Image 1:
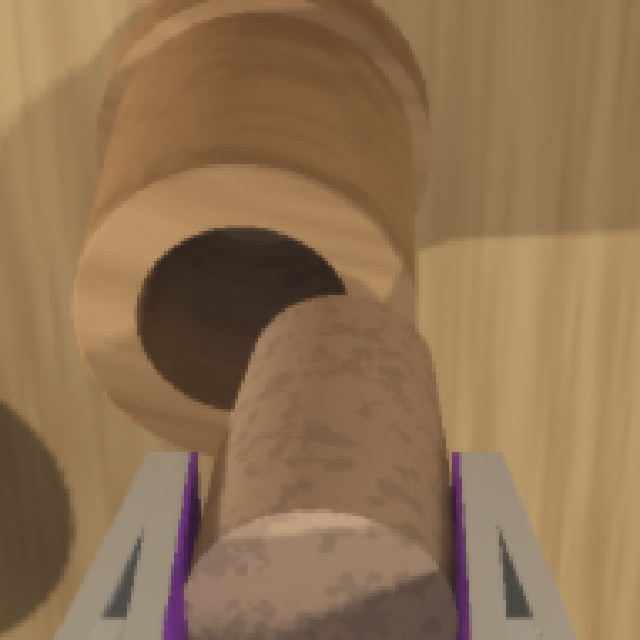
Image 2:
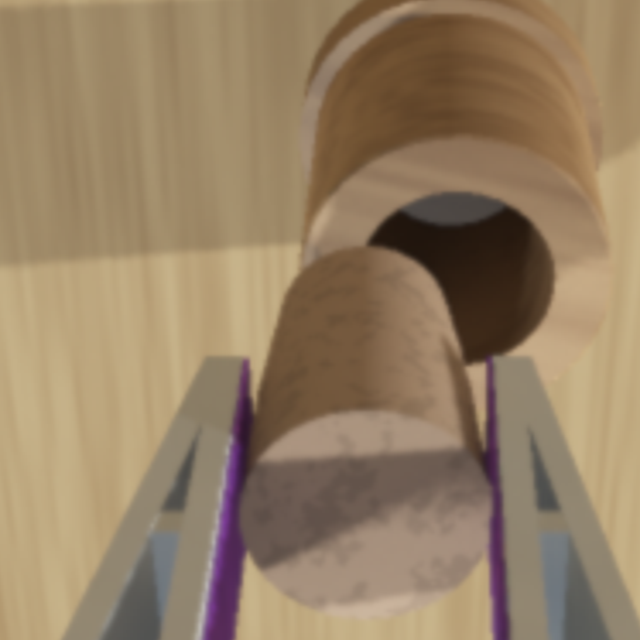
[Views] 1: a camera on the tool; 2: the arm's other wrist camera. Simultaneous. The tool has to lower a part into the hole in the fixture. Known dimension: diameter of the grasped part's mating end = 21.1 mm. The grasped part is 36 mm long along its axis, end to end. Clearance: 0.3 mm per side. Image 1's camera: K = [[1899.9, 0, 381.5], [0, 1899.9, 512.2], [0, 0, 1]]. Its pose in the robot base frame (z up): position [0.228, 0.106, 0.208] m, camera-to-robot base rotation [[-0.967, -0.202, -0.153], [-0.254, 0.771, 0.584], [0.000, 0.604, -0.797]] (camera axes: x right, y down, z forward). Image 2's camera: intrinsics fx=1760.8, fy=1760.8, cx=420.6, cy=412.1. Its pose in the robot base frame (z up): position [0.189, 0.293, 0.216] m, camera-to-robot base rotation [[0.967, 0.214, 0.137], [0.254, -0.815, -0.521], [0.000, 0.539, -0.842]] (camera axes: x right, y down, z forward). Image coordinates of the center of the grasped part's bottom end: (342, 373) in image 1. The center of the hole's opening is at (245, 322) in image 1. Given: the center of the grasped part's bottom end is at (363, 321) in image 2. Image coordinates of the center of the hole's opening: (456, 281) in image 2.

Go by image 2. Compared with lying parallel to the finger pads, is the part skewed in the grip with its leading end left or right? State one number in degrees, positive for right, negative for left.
-2

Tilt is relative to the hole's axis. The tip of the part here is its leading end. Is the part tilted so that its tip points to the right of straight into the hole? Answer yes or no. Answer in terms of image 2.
no

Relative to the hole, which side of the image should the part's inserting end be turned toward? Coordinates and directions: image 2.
Right

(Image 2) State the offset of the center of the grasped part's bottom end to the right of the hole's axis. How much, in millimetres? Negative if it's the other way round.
-9.9
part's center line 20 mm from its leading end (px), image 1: (330, 501)
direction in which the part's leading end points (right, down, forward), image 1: [0.04, -0.61, 0.79]
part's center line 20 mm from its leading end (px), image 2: (365, 423)
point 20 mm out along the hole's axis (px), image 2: (459, 377)
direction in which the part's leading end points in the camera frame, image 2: [-0.04, -0.53, 0.85]
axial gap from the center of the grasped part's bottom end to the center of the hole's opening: 9.1 mm
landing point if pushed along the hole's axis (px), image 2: (365, 280)
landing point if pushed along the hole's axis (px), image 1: (344, 323)
